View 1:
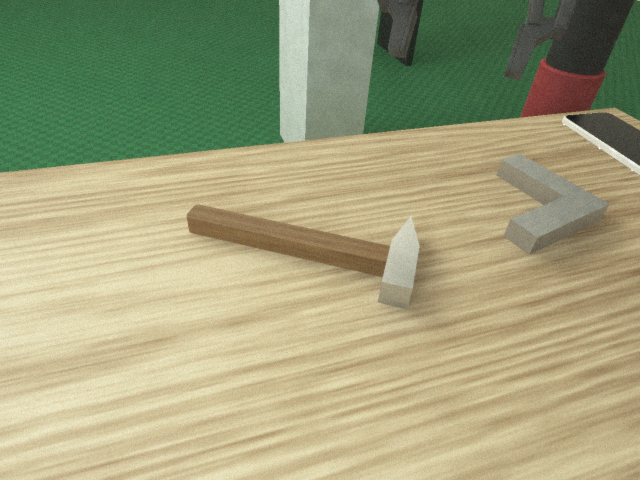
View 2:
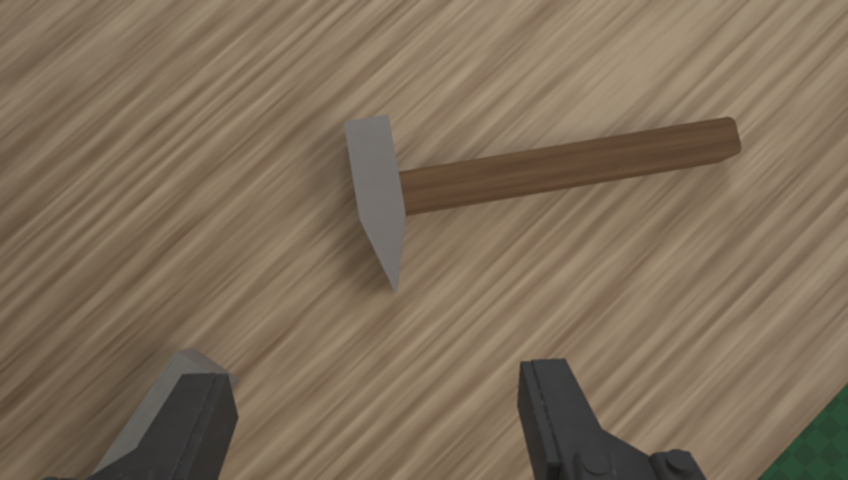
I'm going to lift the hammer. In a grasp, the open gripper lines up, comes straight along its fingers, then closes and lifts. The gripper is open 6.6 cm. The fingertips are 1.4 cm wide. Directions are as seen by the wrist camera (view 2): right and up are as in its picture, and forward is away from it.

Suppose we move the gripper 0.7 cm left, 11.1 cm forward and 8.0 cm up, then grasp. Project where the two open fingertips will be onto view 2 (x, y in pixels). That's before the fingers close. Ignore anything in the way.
(305, 136) and (459, 131)

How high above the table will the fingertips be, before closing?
2.8 cm

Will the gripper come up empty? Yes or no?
Yes

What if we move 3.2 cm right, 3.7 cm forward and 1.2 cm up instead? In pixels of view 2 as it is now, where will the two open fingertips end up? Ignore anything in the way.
(383, 319) and (605, 310)

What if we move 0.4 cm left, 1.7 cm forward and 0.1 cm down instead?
(240, 379) and (491, 369)
